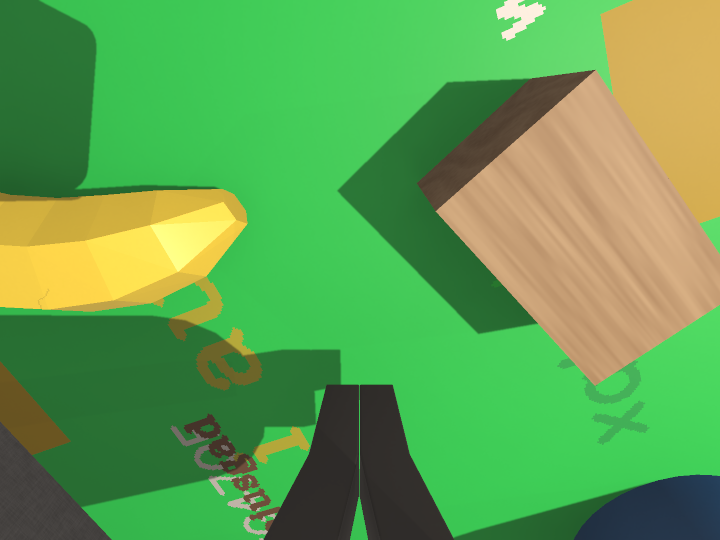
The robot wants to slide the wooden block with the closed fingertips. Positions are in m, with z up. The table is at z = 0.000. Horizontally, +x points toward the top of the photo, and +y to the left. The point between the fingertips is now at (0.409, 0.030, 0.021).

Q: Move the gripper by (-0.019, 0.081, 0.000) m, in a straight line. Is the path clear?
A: Yes.
